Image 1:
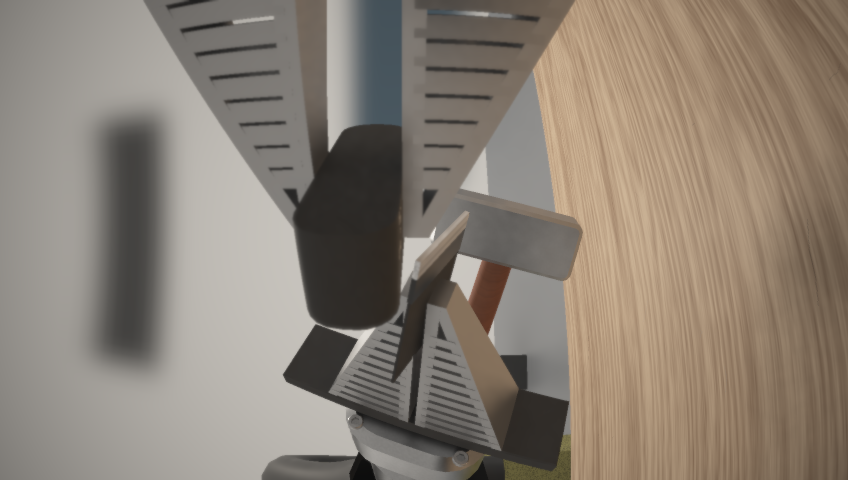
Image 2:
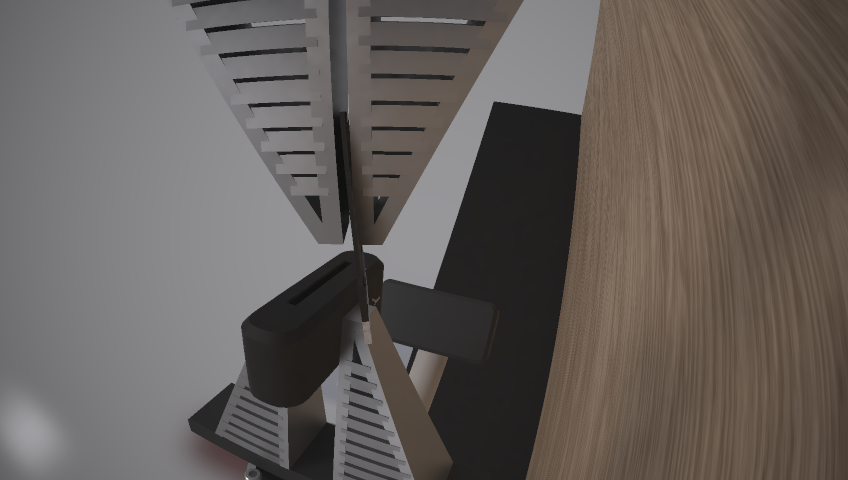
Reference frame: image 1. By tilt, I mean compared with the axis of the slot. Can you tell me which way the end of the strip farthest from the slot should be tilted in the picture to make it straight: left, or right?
Right
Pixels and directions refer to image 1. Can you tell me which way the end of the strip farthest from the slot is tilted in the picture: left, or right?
Left
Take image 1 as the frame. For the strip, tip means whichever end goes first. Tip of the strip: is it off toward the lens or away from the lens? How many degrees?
Toward the lens, 2°
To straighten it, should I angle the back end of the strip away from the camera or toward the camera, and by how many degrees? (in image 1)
Toward the camera, 2 degrees
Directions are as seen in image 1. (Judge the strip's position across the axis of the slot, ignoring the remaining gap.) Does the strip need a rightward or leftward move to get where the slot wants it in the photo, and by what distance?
Leftward, 15.7 mm
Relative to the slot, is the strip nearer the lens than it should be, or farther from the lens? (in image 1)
Farther
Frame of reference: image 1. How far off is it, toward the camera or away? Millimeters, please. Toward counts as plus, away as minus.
-10.4 mm
